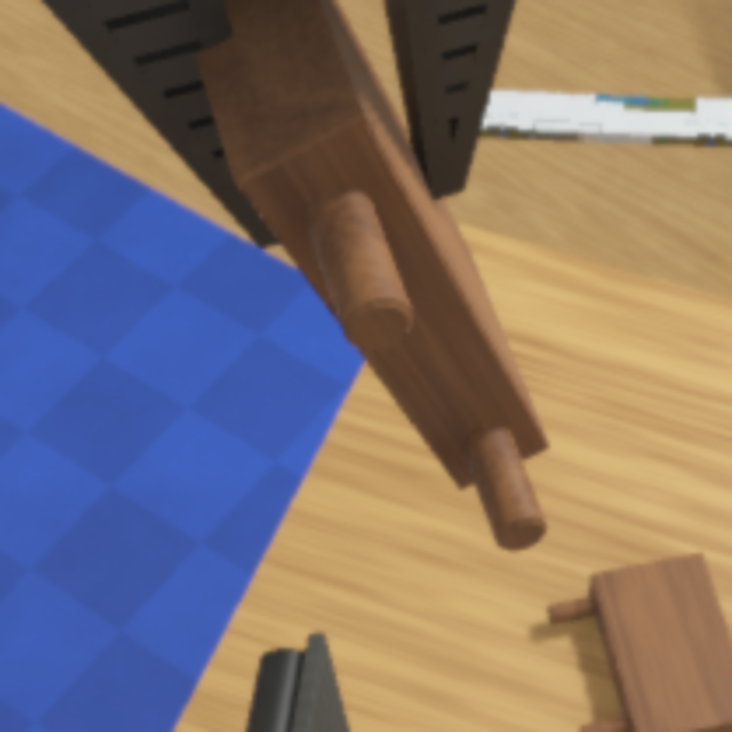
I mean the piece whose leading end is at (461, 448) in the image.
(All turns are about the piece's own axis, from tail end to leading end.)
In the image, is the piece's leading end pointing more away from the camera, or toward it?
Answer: toward

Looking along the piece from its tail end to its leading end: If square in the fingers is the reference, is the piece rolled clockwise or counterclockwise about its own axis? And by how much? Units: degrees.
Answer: clockwise, 15°

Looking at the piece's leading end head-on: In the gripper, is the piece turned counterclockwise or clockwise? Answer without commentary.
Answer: counterclockwise

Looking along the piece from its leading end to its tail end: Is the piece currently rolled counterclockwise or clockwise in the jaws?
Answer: counterclockwise

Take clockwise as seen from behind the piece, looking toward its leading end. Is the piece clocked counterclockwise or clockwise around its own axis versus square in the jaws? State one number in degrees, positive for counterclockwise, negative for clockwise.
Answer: -15
